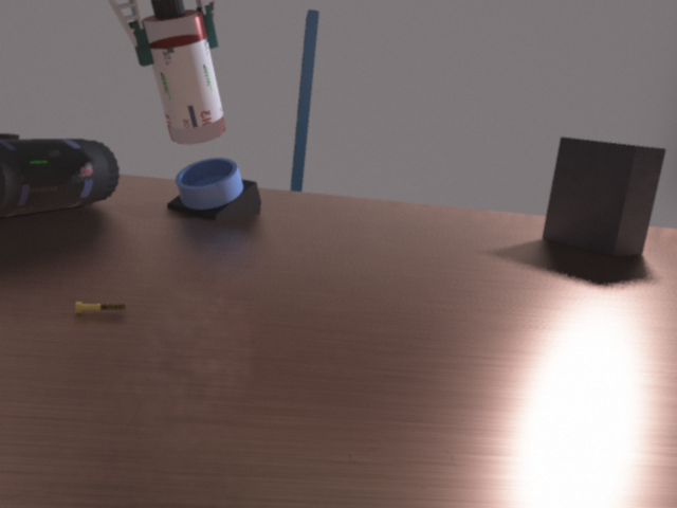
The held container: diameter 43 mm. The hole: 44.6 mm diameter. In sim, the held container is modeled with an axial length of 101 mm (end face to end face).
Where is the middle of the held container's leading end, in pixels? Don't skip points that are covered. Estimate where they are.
(198, 135)
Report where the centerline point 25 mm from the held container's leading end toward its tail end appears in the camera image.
(191, 103)
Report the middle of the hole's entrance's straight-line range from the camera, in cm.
53.2 cm
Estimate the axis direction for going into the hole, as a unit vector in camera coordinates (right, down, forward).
[0.13, 0.80, 0.58]
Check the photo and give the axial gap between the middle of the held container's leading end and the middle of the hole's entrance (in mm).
38
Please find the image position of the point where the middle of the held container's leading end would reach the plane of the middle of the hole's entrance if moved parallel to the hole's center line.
(211, 177)
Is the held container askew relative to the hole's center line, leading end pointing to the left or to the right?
left
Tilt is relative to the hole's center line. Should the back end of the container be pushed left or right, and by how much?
Left, 3°
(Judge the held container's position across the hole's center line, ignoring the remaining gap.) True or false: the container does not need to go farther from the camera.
False
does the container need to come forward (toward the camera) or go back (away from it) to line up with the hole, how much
back, 11 mm
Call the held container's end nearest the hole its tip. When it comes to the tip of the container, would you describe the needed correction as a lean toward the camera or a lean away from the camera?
Away
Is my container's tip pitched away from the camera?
No.
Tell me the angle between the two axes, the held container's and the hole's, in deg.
5
